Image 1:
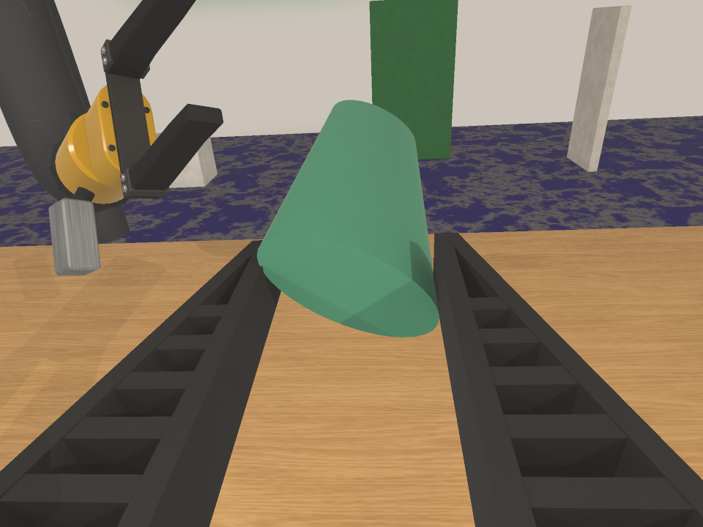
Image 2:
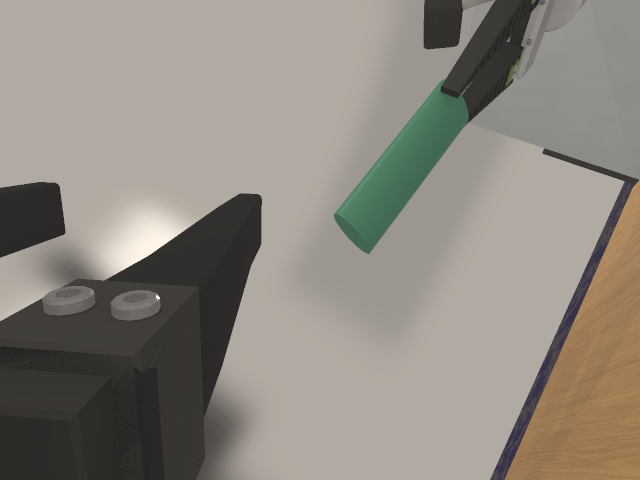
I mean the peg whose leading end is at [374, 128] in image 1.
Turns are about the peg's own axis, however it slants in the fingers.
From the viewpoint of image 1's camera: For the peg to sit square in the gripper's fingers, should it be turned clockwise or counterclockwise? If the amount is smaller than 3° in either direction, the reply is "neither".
Counterclockwise
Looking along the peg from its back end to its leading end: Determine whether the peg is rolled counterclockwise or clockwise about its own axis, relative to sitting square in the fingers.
Clockwise
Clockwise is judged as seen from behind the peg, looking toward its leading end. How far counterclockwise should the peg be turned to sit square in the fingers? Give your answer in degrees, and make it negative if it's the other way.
29
